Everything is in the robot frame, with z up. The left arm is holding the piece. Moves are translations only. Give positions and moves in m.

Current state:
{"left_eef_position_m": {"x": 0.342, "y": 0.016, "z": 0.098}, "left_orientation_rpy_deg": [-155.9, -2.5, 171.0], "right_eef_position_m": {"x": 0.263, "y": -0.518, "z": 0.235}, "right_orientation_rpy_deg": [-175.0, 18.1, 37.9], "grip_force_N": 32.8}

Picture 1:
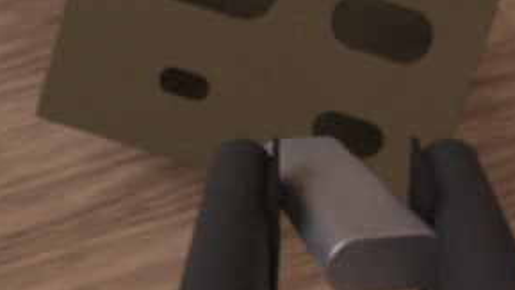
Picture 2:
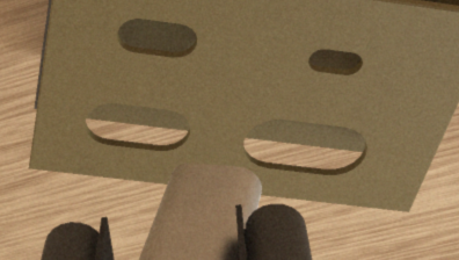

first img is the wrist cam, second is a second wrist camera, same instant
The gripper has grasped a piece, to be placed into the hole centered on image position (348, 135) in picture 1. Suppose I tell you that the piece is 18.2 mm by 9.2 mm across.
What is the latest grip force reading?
32.8 N
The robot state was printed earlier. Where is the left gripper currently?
{"x": 0.342, "y": 0.016, "z": 0.098}
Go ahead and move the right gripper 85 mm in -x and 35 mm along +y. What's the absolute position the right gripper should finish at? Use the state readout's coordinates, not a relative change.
{"x": 0.178, "y": -0.483, "z": 0.235}
